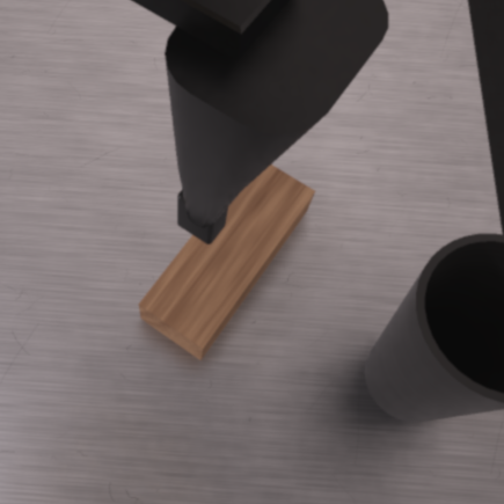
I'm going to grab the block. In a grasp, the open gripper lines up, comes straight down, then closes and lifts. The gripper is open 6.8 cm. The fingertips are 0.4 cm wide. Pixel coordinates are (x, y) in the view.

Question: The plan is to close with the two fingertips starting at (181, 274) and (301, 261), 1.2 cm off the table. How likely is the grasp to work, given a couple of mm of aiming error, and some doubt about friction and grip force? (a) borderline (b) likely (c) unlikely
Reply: c
